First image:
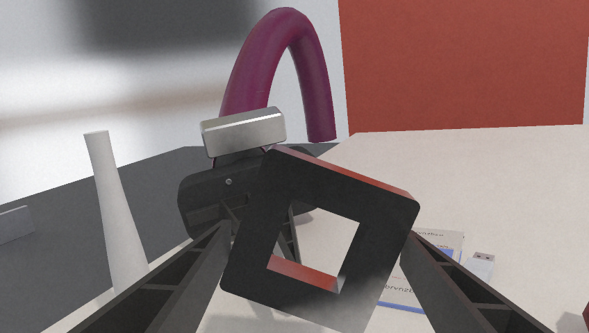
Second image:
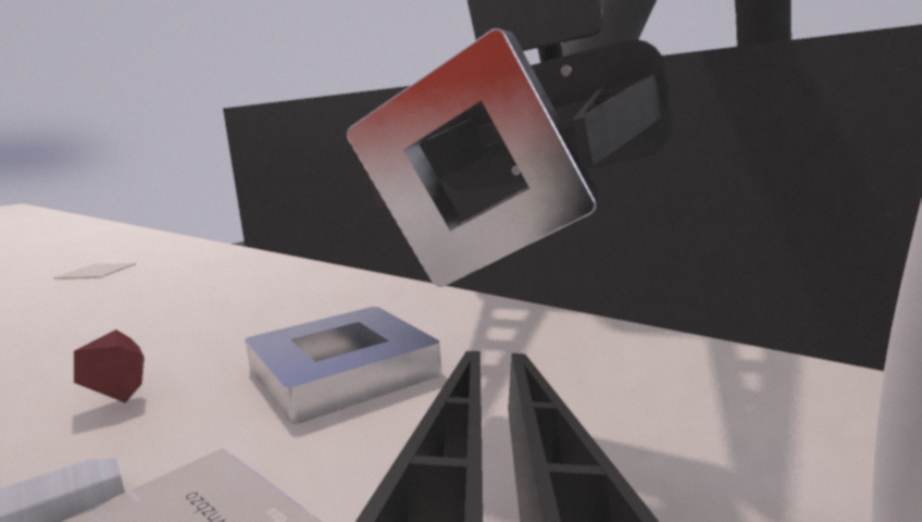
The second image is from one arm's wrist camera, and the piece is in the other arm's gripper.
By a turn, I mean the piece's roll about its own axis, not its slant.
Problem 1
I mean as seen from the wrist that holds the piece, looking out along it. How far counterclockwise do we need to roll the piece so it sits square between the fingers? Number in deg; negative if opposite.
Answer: 17.3
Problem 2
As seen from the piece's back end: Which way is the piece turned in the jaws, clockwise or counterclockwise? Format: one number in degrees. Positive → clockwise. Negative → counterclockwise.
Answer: 17.3
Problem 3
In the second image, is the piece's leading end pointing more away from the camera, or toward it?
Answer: toward
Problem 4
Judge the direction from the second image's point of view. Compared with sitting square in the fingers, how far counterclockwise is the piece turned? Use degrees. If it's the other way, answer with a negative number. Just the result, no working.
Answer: 17.3
